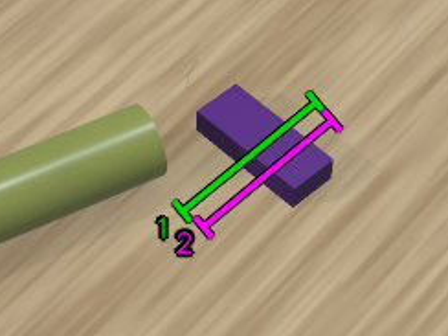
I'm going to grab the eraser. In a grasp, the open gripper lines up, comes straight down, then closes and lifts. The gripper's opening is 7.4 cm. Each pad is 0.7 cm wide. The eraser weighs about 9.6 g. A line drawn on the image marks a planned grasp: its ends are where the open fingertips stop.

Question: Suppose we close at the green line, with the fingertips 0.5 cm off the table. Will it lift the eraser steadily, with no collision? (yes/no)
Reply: yes
